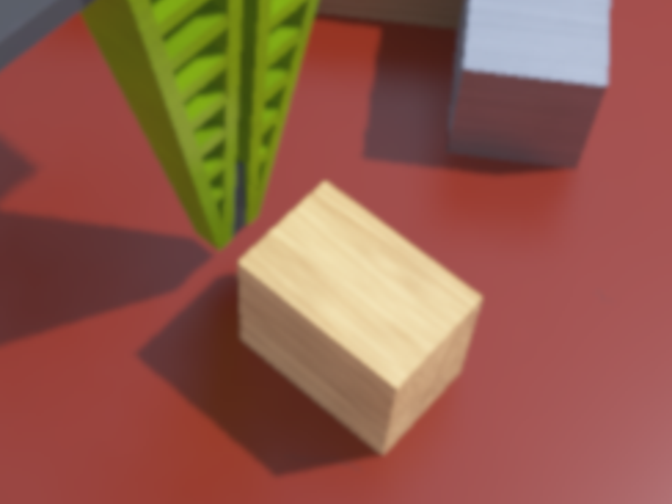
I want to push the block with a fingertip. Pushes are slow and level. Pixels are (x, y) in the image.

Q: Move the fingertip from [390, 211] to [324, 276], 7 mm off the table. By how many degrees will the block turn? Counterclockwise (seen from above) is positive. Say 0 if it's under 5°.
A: 30
